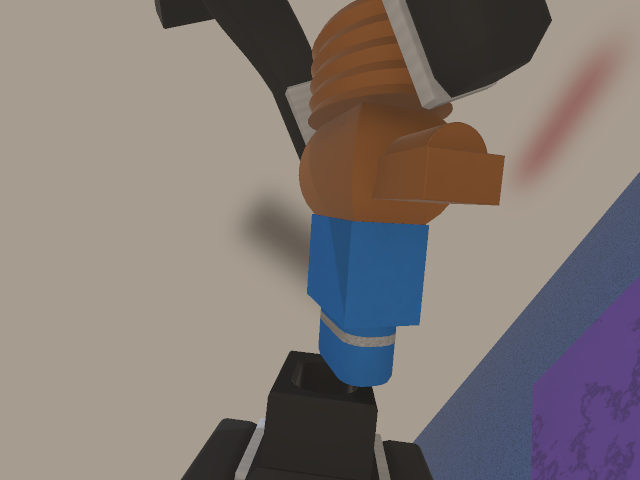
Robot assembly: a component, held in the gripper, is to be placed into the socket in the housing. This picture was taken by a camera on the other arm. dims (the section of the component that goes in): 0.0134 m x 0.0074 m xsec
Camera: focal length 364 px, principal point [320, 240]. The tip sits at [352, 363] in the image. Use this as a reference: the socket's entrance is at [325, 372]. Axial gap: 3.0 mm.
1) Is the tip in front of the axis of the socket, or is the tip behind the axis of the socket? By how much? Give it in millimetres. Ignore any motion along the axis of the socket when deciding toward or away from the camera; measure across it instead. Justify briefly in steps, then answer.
Tip at [352, 363], socket at [325, 372]
Gap along the axis ≈ 3.0 mm
Pushed straight in, it lands at [349, 384]
Its miss has a component of 8.4 px toward the viewer
Scale that way ≈ 2.42 px/mm
Offset = 8.4 / 2.42 = 3.5 mm
Final answer: 3.5 mm in front

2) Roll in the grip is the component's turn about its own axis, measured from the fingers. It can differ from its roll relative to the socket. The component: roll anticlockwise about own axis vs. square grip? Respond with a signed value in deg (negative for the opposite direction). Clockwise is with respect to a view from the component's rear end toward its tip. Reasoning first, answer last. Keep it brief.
Across its tip, its midline runs from [328, 365] to [375, 361]
Square in the fingers, that would run from [328, 365] to [374, 361]
So it's rolled about 1° clockwise
Final answer: -1

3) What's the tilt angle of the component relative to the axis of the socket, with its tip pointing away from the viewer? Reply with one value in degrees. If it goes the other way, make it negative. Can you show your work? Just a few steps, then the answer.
If it were straight, the component would be seen about 73° from end-on
It's seen about 66° from end-on
Its rear end leans 73 - 66 = 7° toward the viewer, so its tip points away from the viewer
Final answer: +7

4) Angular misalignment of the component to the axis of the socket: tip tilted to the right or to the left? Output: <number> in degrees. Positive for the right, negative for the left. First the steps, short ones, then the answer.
Tip at [352, 363]
30 mm back along its center line: [369, 142]
If it were straight, that would be at [374, 149]
The difference has a component of 6.6 px to the left
At about 7.43 px/mm, that's 6.6 / 7.43 = 0.9 mm
Its rear end leans asin(0.9 / 30) = 2° that way, so its tip points to the right
Final answer: +2

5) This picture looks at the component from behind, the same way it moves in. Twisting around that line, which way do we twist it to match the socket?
Clockwise.

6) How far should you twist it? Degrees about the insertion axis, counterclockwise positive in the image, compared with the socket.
-21

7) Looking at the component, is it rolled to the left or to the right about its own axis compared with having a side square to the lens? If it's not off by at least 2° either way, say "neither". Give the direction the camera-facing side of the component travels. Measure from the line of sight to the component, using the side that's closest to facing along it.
right

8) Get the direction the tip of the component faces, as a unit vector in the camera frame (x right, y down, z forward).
[-0.07, 0.99, 0.10]

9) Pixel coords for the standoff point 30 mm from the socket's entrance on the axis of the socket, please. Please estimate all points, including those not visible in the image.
[346, 173]

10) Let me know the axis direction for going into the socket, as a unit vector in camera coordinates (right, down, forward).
[-0.11, 0.99, -0.02]

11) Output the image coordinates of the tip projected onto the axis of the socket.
[327, 352]

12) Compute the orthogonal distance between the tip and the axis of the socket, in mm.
5.0
